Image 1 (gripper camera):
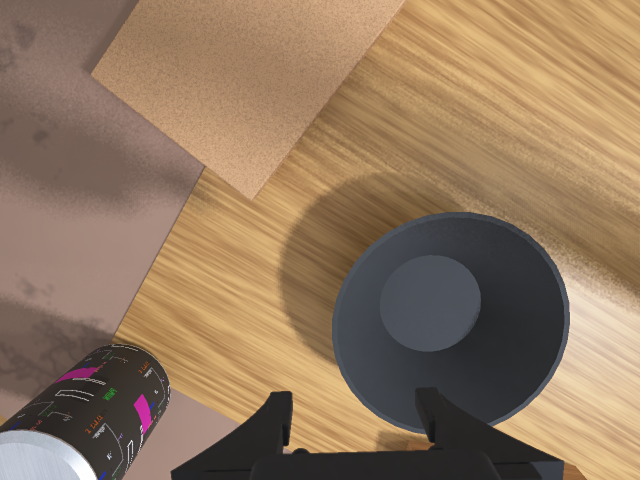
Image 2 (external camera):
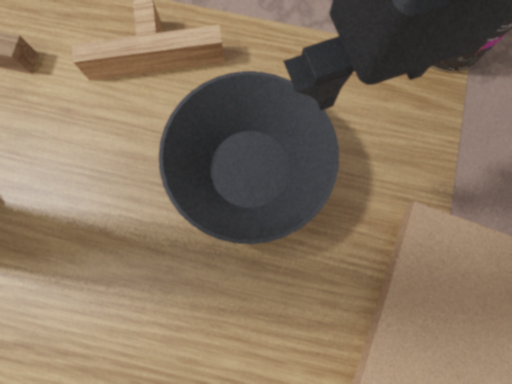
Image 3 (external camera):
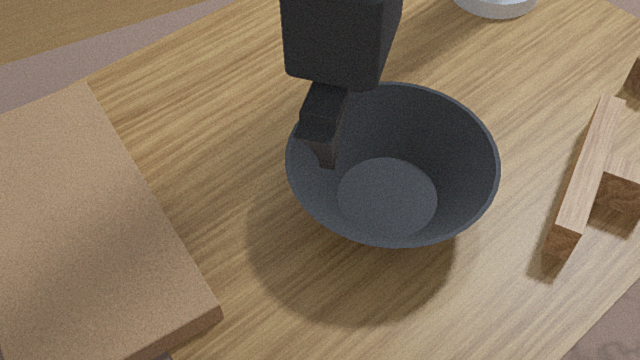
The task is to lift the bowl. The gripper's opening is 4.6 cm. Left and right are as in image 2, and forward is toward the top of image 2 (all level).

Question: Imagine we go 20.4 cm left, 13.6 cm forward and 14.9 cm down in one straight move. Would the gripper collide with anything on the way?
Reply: Yes
